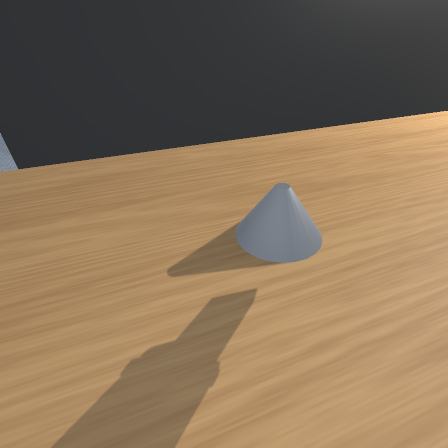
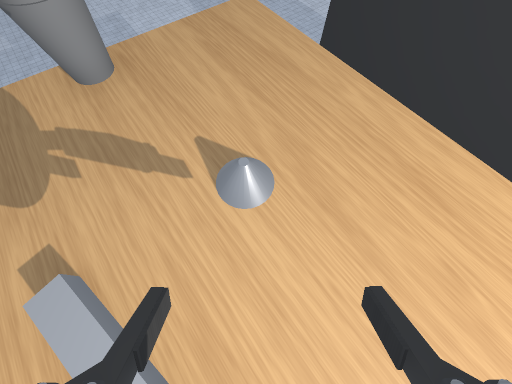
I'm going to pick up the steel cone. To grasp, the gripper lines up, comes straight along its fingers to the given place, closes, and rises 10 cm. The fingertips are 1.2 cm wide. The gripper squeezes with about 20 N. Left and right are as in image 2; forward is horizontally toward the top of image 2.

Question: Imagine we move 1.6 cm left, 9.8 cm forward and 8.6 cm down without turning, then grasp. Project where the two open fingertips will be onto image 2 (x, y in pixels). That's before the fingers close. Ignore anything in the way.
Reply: (198, 193) and (292, 193)

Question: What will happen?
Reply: It slips out as the fingers close.

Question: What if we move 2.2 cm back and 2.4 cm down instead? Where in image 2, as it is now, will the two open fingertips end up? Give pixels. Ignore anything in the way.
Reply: (178, 339) and (352, 338)

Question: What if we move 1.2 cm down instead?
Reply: (177, 296) and (352, 295)
